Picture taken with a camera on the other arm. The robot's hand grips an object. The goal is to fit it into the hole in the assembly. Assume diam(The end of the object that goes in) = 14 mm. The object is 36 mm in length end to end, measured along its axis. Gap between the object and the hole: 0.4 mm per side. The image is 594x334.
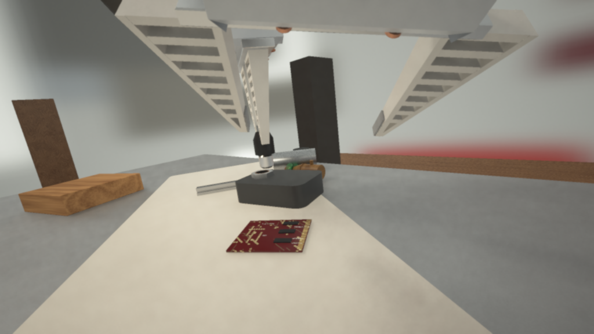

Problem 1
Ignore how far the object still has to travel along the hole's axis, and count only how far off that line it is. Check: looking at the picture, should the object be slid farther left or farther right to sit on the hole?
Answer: Farther left
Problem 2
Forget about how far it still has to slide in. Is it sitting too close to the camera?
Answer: Yes
